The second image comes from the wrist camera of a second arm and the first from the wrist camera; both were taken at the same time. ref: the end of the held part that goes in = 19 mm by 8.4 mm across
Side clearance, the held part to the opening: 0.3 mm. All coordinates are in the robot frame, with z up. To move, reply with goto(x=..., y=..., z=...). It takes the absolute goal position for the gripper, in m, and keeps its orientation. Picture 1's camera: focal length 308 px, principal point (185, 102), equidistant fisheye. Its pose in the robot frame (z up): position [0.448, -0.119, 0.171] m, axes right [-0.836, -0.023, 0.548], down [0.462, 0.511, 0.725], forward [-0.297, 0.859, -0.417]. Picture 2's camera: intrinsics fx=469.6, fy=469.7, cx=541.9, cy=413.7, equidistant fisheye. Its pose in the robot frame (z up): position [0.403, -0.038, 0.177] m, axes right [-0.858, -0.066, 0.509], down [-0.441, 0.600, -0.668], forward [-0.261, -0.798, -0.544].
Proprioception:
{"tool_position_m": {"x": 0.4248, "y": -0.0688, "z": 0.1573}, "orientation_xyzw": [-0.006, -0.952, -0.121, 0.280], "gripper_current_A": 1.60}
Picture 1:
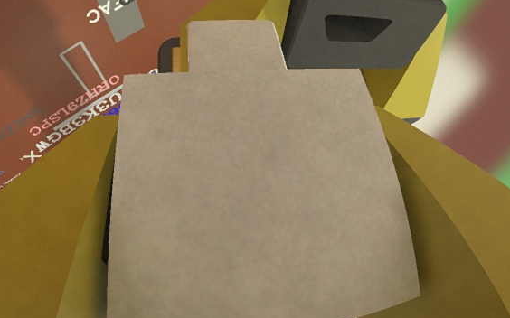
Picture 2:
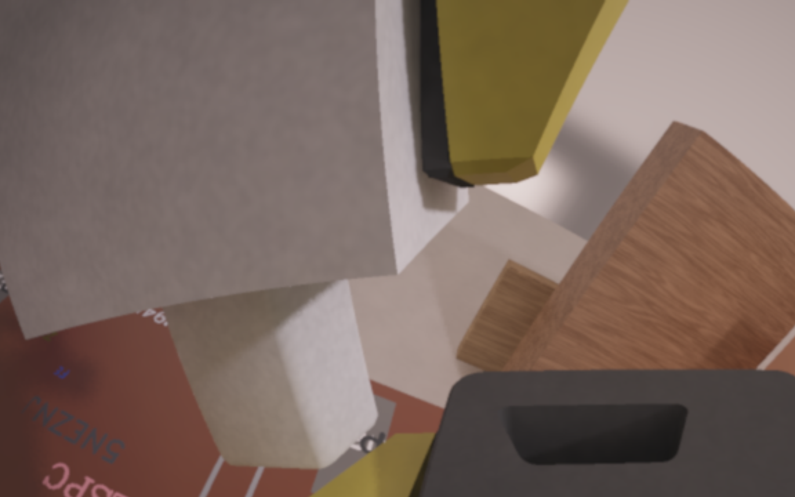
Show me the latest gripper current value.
1.60 A
